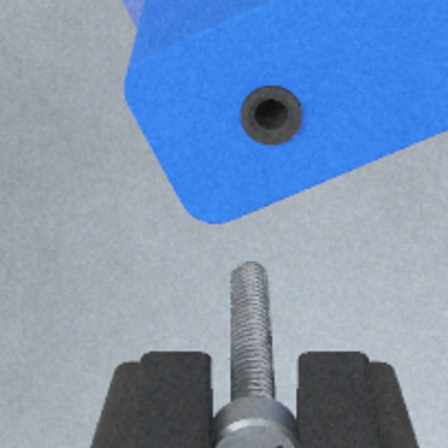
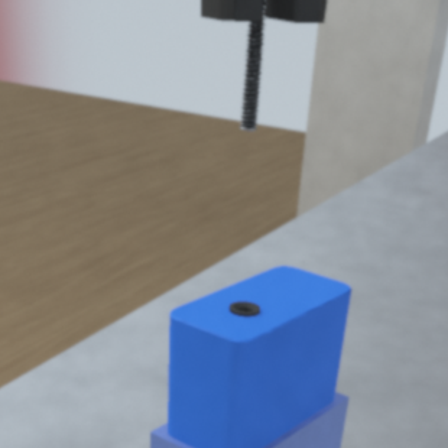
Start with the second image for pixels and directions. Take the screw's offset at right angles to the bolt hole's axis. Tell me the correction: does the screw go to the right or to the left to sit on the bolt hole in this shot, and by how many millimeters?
To the right, 3 millimeters
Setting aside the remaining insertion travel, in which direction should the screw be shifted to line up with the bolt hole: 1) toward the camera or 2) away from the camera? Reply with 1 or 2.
2
